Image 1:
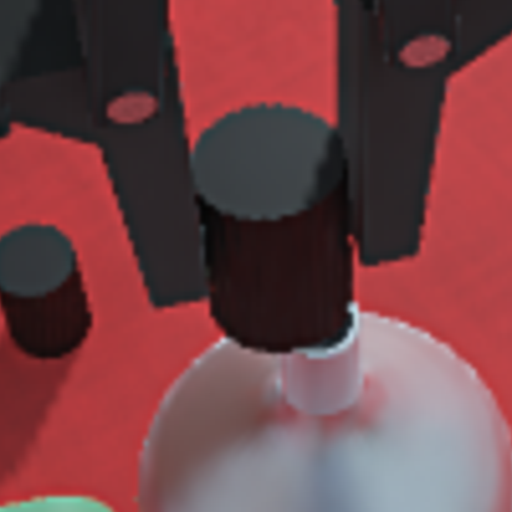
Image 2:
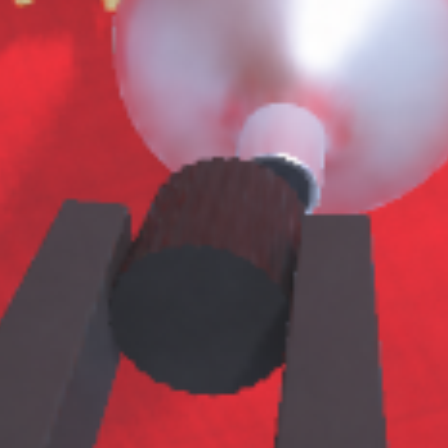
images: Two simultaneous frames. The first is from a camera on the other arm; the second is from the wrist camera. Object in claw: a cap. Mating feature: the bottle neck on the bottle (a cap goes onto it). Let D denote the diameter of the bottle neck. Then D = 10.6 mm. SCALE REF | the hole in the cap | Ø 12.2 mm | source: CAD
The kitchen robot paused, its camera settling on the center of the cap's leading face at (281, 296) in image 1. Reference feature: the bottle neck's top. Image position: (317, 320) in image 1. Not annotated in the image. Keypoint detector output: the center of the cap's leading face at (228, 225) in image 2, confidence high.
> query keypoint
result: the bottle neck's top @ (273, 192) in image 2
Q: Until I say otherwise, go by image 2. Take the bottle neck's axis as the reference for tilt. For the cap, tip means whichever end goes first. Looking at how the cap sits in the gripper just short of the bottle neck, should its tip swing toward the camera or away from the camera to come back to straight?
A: Its tip should swing 5.8° toward the camera.
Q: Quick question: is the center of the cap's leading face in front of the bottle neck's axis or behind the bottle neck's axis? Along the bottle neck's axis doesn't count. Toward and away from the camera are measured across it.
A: behind
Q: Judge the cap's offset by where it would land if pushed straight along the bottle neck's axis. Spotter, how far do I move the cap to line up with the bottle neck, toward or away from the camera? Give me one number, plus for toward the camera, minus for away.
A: +1.3 mm
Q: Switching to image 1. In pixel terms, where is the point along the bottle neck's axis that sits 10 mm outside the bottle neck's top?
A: (315, 275)
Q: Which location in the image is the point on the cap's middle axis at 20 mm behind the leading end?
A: (269, 184)
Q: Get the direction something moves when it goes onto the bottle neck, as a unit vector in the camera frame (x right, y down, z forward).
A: [0.04, 0.54, 0.84]
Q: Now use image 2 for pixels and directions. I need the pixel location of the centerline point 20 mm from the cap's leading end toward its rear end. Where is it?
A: (205, 304)
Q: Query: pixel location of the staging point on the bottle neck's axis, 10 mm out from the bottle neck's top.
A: (266, 234)
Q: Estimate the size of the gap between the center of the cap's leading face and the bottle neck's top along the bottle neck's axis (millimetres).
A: 7.7 mm
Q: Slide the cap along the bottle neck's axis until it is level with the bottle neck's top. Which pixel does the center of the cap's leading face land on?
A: (236, 194)
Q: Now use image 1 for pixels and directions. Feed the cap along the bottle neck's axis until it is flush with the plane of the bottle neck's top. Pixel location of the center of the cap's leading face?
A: (284, 330)
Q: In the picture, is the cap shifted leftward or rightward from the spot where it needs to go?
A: It's shifted leftward.
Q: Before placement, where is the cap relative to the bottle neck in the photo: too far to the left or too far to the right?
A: It's too far to the left.
